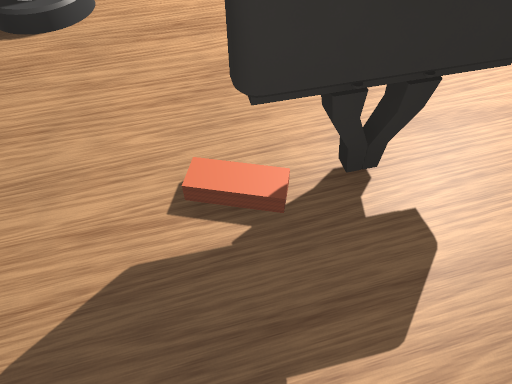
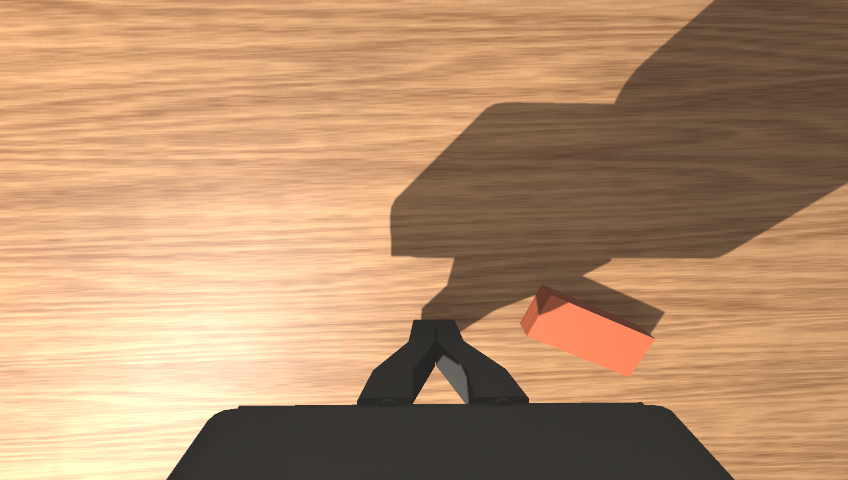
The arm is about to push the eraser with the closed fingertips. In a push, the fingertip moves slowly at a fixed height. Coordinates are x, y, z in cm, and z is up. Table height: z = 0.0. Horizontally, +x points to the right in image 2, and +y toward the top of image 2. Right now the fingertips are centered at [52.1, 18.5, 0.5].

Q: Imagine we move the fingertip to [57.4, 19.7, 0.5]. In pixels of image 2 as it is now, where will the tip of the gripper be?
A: [551, 305]

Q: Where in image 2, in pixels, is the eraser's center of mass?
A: [585, 330]

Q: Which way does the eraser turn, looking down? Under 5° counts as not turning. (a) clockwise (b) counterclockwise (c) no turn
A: a

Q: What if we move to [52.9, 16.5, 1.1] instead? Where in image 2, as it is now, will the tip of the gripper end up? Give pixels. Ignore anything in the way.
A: [452, 375]
